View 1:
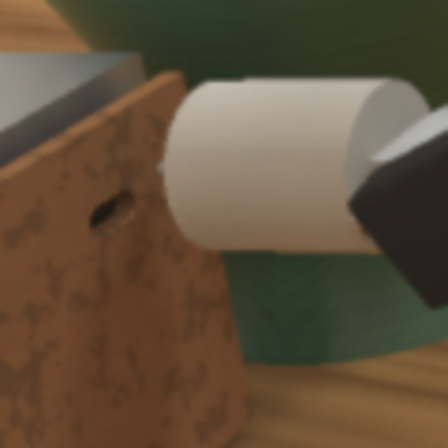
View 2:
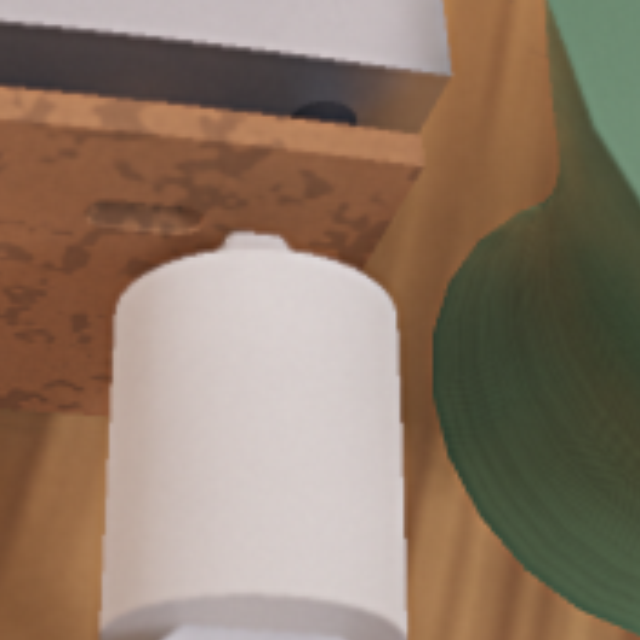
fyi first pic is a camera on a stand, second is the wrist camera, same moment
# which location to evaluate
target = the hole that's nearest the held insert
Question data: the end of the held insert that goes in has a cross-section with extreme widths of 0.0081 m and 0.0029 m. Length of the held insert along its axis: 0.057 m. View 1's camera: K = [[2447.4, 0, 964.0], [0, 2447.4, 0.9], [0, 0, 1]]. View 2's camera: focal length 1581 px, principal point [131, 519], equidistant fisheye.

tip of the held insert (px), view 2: [256, 239]
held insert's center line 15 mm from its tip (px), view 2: [255, 425]
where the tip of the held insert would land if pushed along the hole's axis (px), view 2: [254, 207]
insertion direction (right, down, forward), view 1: [-0.96, 0.01, 0.29]
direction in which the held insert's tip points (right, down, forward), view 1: [-0.95, 0.02, 0.32]
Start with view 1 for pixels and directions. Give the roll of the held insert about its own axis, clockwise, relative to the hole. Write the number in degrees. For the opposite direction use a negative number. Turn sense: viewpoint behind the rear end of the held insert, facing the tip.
-2
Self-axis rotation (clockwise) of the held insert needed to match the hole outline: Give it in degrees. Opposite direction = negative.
2
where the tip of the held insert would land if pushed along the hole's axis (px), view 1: [146, 164]
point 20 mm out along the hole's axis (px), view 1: [265, 215]
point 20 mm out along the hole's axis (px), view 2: [143, 465]
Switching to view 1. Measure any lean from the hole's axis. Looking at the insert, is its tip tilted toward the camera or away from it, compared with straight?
away
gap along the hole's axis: 2.8 mm
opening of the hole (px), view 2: [144, 217]
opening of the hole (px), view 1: [113, 213]
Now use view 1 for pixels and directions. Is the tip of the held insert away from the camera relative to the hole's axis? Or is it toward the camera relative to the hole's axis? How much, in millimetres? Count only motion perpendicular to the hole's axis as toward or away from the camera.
away, 5.9 mm
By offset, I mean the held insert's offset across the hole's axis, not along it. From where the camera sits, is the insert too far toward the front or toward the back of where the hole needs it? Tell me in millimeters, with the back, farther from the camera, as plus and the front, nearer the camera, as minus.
+5.9 mm
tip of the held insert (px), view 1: [167, 165]
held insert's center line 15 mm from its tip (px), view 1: [276, 165]
